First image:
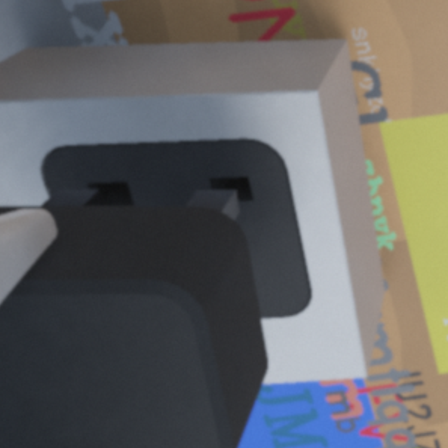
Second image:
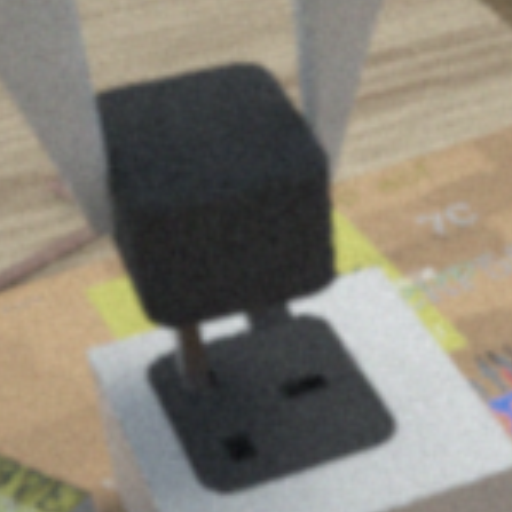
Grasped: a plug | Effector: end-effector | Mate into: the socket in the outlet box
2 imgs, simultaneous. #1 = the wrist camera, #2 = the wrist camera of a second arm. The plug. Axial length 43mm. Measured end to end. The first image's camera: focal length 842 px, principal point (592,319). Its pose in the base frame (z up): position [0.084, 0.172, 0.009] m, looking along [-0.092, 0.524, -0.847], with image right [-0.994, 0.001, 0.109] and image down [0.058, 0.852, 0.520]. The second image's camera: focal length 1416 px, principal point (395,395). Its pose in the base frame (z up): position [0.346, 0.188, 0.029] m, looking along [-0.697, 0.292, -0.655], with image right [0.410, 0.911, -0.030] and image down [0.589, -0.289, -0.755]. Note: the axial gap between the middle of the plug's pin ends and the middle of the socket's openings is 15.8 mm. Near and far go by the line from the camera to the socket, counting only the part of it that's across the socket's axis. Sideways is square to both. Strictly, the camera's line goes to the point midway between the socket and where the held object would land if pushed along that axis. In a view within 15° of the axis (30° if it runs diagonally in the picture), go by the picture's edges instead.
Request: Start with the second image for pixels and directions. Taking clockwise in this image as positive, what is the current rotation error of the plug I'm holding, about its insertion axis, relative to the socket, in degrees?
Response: +3°
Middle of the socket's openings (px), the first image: (184,237)
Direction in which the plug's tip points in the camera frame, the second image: [0.03, 0.75, 0.66]

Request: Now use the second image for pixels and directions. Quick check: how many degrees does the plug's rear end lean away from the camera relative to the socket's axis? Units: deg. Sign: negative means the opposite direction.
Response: 0
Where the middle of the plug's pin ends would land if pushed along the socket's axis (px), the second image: (238,398)
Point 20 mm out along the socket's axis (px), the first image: (149,287)
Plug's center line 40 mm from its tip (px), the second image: (204,143)
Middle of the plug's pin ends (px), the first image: (163,249)
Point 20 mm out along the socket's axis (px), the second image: (258,314)

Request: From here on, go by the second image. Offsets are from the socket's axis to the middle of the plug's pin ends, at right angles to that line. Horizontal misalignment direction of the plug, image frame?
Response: left

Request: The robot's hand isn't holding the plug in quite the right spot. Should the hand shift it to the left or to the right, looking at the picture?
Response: It should shift it to the right.
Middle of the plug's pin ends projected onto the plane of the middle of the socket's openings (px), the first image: (190,212)
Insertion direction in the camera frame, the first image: [-0.11, -0.52, 0.85]
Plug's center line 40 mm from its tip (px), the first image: (68,381)
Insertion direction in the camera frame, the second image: [0.03, 0.75, 0.66]
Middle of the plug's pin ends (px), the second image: (229,333)
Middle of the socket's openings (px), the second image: (268,397)
